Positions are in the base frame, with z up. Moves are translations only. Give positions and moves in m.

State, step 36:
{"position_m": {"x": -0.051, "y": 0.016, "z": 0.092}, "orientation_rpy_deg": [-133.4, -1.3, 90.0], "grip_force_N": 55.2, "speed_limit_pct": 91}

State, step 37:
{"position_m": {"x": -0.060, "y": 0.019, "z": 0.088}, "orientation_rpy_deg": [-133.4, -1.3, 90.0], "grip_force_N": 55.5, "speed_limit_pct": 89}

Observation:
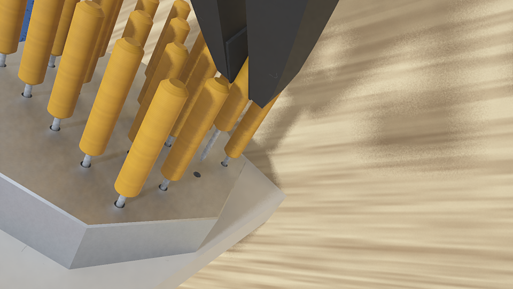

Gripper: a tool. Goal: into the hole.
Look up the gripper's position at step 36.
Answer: {"x": -0.051, "y": 0.016, "z": 0.092}
